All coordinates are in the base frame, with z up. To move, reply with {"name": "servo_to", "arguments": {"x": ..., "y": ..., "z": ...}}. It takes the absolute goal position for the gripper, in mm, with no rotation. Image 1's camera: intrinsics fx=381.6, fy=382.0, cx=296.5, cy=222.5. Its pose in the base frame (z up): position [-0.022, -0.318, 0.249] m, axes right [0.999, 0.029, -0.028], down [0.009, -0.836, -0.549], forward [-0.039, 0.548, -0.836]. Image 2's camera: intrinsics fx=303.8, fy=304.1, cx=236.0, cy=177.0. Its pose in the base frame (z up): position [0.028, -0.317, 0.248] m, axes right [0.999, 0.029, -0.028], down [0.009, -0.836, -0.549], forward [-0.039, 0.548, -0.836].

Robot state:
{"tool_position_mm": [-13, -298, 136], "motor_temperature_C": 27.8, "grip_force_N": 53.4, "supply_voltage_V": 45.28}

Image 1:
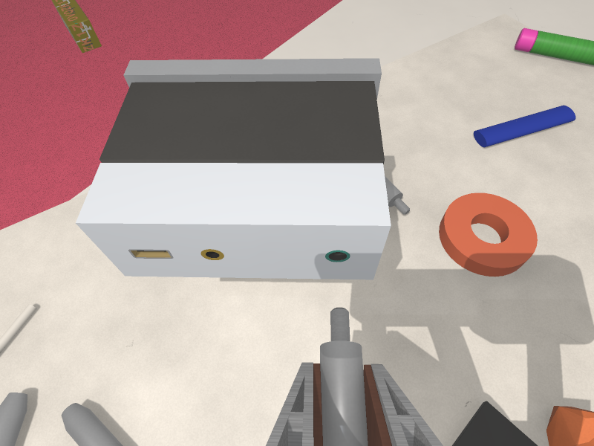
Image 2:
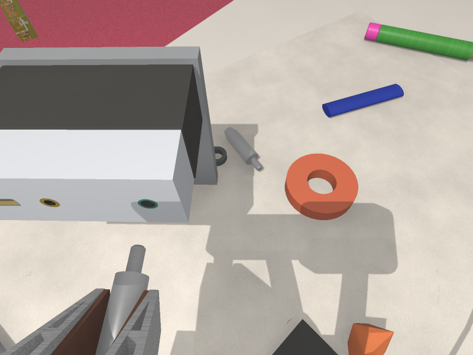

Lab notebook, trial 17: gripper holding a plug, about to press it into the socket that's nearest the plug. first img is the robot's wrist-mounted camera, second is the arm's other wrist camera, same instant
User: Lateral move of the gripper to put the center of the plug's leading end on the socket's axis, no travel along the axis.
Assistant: {"name": "servo_to", "arguments": {"x": -13, "y": -298, "z": 136}}
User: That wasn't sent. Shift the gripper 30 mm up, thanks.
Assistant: {"name": "servo_to", "arguments": {"x": -13, "y": -298, "z": 166}}
